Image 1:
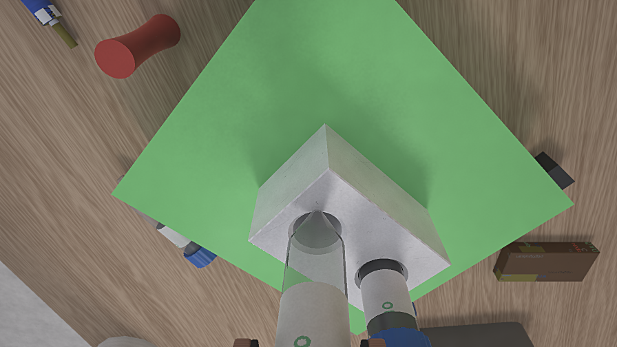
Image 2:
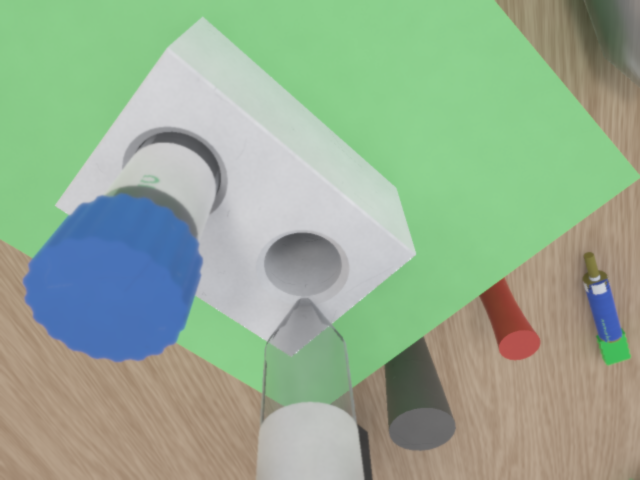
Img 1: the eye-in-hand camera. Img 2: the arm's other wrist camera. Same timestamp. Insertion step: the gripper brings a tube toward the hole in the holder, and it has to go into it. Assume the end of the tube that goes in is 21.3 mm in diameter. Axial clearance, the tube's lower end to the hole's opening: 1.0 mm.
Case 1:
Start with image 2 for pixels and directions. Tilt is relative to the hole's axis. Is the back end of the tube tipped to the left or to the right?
right
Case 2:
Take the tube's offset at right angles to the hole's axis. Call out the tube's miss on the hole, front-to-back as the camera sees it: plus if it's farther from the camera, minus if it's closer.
+11.7 mm
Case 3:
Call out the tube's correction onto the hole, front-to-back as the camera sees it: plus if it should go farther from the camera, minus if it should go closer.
-11.7 mm
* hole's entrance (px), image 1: (317, 233)
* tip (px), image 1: (317, 214)
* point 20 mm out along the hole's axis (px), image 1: (318, 268)
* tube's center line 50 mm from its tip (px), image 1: (313, 321)
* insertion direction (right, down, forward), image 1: [0.00, -0.54, 0.84]
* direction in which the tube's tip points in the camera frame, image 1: [0.04, -0.54, 0.84]
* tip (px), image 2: (304, 305)
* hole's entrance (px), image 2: (302, 269)
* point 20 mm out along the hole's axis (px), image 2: (301, 317)
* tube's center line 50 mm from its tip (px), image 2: (309, 460)
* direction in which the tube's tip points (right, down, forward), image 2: [-0.04, -0.54, 0.84]
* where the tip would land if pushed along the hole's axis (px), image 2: (304, 302)
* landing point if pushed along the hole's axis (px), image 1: (316, 212)
